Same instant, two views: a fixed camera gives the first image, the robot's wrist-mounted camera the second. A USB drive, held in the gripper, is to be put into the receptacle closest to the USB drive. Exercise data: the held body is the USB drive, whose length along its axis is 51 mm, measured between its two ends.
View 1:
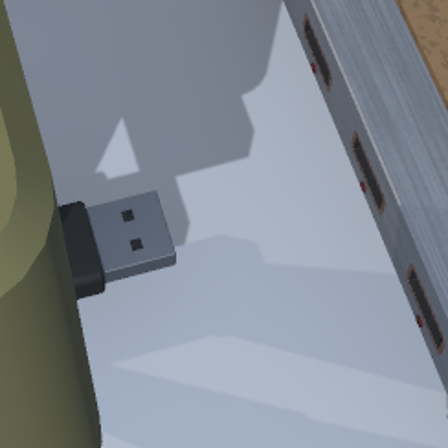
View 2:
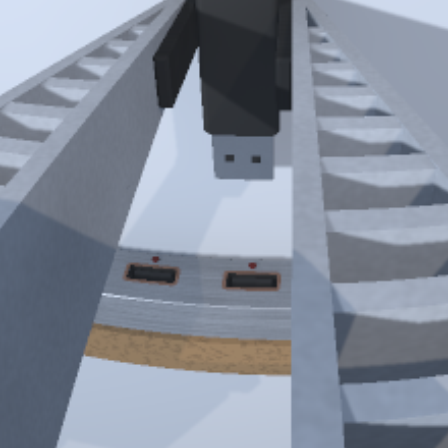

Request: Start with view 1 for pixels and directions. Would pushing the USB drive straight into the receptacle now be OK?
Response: Yes. It's lined up and straight, so guide it straight in.
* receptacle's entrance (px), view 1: (368, 172)
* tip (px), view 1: (166, 227)
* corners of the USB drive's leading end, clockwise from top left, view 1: (156, 189), (176, 254), (176, 265), (156, 201)
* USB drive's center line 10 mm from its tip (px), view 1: (106, 242)
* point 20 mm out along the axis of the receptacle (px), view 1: (253, 203)
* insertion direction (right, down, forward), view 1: [0.96, -0.24, 0.12]
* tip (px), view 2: (244, 173)
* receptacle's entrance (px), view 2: (251, 280)
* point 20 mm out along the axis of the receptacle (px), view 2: (247, 224)
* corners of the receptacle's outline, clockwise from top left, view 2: (227, 272), (277, 274), (276, 288), (225, 287)
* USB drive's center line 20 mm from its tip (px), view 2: (241, 91)
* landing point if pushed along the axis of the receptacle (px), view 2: (251, 280)
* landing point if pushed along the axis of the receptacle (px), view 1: (368, 173)
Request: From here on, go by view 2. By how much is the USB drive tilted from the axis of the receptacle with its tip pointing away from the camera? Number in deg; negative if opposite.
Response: 1
